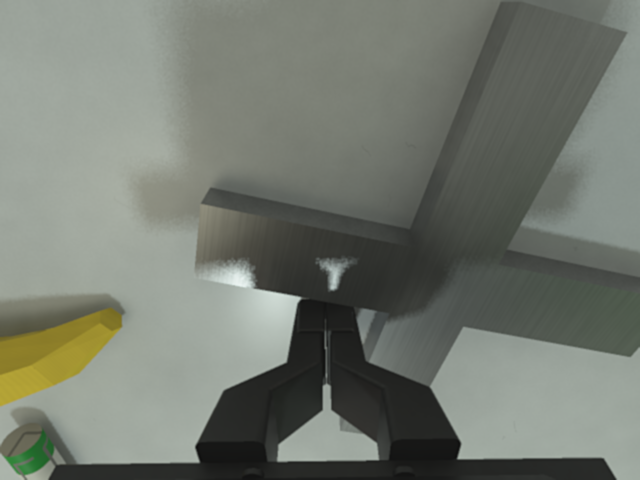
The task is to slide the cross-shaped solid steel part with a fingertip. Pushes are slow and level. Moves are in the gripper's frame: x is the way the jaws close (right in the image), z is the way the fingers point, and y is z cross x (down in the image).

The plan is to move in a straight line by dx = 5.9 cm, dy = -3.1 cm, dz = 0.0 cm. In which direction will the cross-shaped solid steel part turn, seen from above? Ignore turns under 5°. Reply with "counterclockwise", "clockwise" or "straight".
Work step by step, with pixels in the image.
The push goes from (325, 326) to (507, 252).
In the image, it goes mostly right.
The center of mass is at (437, 279).
The push's line passes through the center of mass.
Pushing right, through the center of mass, slides it with almost no turn.
Answer: straight

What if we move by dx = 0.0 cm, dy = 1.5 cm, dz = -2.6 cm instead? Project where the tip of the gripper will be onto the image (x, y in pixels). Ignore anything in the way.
(326, 417)

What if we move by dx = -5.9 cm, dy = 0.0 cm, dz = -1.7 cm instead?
(145, 365)
